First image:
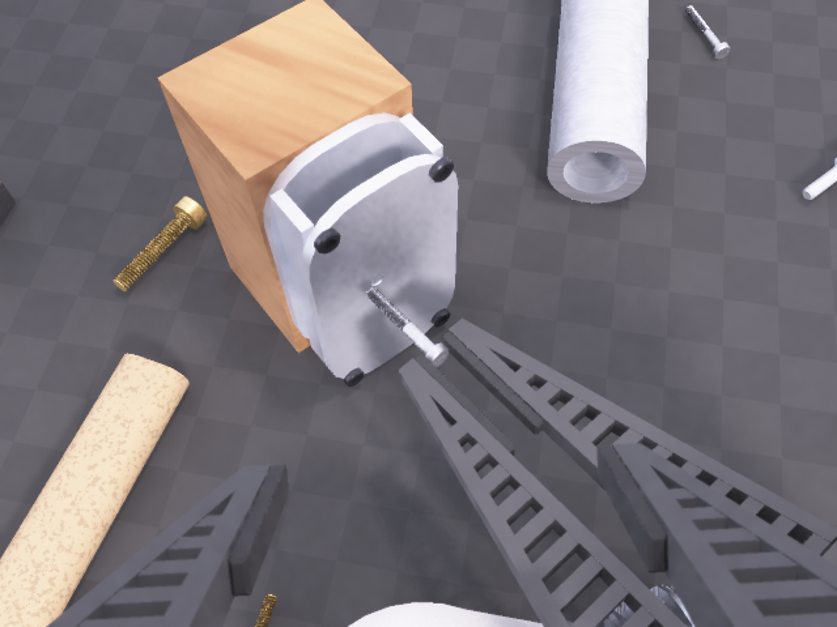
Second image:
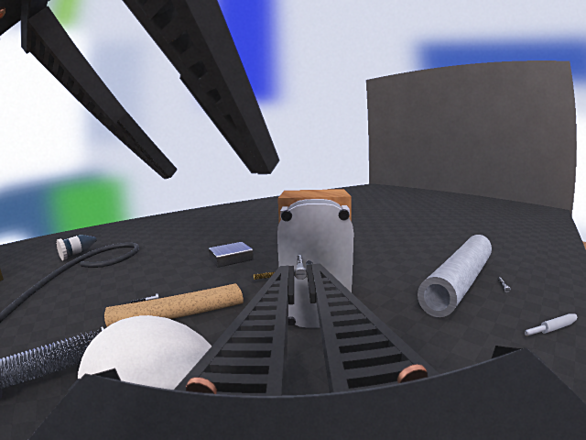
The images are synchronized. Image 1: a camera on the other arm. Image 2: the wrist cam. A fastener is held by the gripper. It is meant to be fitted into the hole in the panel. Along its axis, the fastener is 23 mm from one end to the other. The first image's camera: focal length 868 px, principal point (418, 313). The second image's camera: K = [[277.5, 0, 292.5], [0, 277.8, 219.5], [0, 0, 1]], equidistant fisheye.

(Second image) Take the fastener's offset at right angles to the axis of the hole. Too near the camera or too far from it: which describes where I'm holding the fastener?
Too near the camera.

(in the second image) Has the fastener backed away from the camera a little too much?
No

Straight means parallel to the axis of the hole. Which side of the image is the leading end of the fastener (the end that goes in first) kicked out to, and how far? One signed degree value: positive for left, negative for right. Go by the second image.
3°

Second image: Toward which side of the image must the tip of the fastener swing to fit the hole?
Right

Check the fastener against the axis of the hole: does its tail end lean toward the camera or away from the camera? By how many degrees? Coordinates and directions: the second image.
toward, 2°

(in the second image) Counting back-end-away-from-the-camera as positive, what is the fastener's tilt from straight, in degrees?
-2 degrees
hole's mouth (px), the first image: (377, 279)
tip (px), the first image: (370, 291)
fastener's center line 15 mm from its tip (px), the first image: (414, 334)
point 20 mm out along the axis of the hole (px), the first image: (430, 338)
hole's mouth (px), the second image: (309, 263)
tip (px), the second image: (299, 257)
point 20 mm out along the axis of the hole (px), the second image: (308, 279)
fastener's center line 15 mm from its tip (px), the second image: (300, 267)
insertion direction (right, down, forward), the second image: [0.06, -0.23, 0.97]
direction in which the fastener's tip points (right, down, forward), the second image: [0.00, -0.19, 0.98]
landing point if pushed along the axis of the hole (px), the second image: (300, 254)
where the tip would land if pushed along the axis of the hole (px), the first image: (359, 278)

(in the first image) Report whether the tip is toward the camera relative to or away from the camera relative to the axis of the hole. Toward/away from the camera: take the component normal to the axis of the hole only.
toward

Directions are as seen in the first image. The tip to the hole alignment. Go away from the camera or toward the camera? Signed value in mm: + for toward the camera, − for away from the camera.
-7
